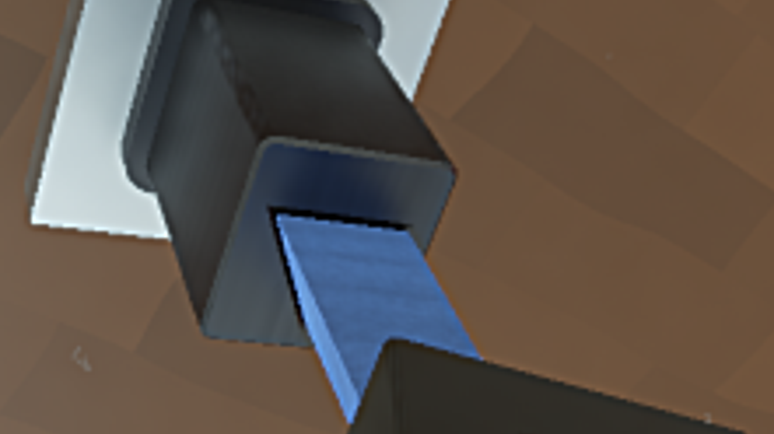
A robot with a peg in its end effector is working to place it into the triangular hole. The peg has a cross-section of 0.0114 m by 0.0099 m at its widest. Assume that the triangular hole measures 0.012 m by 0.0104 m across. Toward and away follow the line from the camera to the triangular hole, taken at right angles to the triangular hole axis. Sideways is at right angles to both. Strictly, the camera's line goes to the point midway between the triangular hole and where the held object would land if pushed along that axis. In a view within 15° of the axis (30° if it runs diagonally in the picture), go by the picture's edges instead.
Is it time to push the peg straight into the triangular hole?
Yes. It's lined up and straight, so slide it straight in.
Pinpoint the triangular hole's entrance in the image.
(329, 254)
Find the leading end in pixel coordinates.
(329, 255)
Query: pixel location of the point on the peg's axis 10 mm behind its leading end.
(365, 330)
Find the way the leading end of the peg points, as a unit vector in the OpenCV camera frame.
[-0.28, -0.59, 0.76]
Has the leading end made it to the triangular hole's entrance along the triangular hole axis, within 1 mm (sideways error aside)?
yes
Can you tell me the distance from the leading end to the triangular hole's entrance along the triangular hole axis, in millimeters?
0.1 mm
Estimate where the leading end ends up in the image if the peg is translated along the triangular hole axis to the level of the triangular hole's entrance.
(329, 254)
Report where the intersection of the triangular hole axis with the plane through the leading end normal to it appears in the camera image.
(329, 255)
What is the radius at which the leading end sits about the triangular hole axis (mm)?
0.0 mm
